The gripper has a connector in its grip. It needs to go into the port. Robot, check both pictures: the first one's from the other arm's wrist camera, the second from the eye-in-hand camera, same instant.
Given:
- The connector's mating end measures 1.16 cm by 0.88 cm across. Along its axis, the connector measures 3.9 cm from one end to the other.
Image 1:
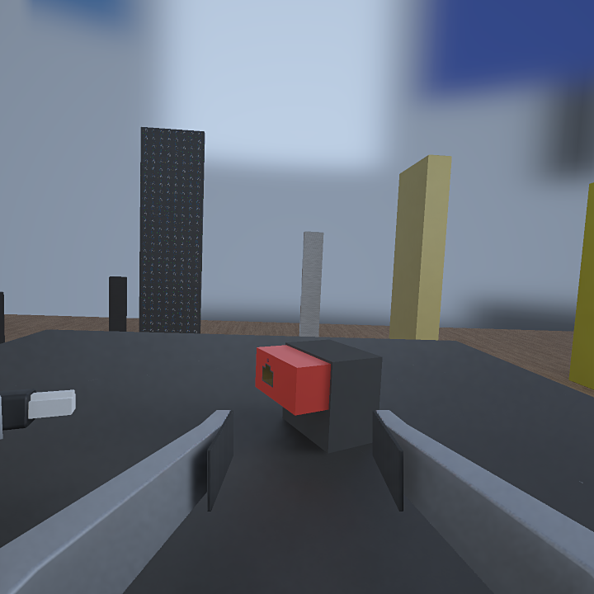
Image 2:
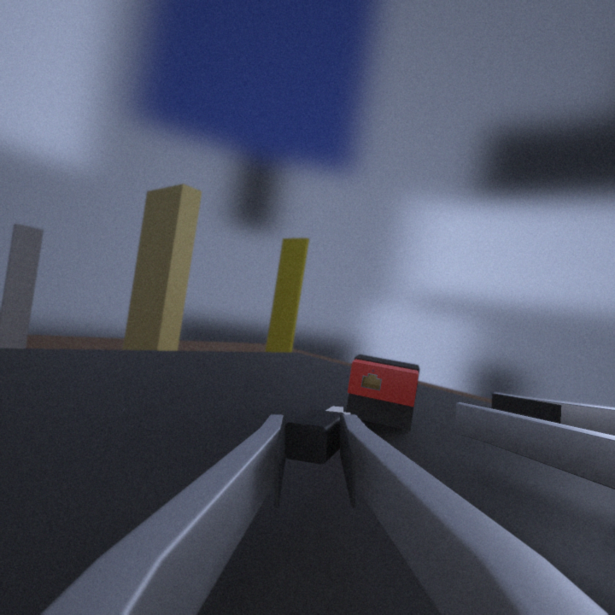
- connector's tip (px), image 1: (73,403)
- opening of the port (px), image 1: (267,376)
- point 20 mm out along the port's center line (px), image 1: (230,380)
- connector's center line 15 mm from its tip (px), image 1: (31,407)
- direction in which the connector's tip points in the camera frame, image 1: [0.92, 0.01, 0.38]
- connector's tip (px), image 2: (338,418)
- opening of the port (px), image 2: (371,382)
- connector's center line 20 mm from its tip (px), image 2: (323,429)
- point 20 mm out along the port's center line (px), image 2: (368,387)
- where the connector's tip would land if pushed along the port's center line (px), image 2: (360,387)
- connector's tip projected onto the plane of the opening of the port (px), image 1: (262,381)
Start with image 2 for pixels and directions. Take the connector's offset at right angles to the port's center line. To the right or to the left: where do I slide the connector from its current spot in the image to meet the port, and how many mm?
To the right, 7 mm
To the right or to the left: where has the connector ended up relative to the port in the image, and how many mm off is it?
To the left, 7 mm
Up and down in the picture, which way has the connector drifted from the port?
Down
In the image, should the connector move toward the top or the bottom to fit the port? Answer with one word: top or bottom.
top
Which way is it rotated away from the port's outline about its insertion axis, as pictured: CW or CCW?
CCW
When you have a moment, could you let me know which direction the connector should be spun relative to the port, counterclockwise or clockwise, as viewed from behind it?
Clockwise
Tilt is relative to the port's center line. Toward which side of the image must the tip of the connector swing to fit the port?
Left
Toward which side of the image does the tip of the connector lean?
Right
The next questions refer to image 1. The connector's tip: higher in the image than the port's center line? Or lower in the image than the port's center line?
lower
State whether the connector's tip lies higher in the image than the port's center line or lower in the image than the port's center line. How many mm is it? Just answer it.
lower, 2 mm
